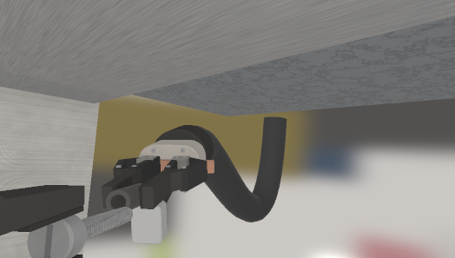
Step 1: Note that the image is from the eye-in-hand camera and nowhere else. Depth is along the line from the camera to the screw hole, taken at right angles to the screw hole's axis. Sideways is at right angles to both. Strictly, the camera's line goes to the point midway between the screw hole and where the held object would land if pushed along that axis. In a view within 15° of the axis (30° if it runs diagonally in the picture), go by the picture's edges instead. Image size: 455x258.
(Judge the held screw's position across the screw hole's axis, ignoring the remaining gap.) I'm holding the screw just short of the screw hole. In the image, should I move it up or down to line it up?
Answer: up

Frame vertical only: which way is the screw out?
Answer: Toward the bottom

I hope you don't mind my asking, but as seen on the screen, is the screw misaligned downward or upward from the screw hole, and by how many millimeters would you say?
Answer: Downward, 9.4 mm

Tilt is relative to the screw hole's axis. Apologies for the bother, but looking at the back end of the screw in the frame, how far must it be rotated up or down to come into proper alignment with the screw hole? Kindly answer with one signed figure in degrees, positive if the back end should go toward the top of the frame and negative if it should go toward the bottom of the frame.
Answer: -4°

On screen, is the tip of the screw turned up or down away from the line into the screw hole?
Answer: down

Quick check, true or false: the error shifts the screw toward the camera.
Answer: True

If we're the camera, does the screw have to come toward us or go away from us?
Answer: away from us
